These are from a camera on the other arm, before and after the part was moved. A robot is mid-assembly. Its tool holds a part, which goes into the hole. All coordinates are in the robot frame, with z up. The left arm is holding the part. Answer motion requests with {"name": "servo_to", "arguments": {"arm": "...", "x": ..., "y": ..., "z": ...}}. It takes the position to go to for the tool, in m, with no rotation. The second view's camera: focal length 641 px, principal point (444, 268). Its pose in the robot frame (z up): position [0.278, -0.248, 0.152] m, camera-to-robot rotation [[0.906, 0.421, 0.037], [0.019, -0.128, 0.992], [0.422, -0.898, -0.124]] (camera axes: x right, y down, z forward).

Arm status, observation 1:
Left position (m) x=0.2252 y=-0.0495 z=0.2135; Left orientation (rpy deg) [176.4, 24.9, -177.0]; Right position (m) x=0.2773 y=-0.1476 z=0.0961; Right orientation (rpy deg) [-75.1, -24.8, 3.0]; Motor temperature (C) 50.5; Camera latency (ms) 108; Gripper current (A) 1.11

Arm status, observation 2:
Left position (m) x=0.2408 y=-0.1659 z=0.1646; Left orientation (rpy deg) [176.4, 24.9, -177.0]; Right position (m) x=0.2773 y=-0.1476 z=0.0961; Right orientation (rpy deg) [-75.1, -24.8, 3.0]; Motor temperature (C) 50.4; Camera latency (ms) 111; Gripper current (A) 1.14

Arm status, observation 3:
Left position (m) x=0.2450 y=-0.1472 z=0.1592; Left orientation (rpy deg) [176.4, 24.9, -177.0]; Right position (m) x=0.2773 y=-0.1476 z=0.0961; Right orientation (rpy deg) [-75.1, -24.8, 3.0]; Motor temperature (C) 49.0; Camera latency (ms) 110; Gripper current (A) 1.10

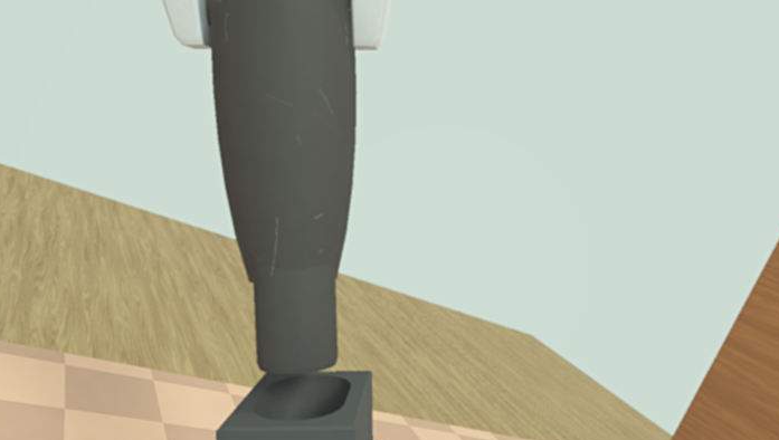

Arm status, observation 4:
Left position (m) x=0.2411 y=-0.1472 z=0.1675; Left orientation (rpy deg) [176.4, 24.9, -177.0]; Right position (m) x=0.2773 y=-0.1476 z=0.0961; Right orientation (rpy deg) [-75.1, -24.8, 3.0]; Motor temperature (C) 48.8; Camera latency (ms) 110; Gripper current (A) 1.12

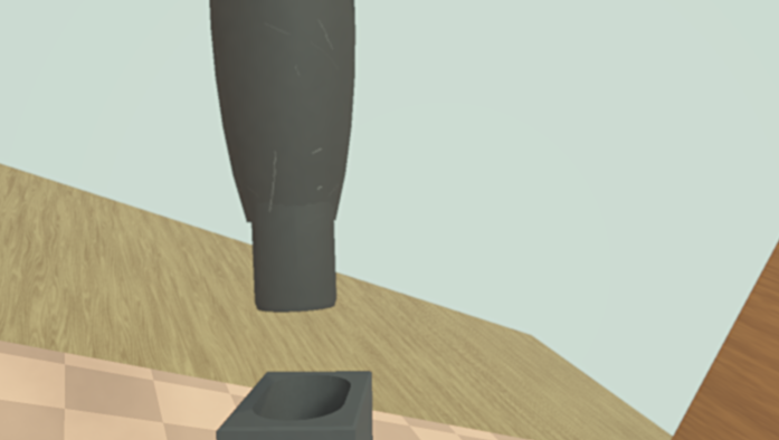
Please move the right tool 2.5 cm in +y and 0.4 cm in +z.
{"name": "servo_to", "arguments": {"arm": "right", "x": 0.2773, "y": -0.1226, "z": 0.1001}}
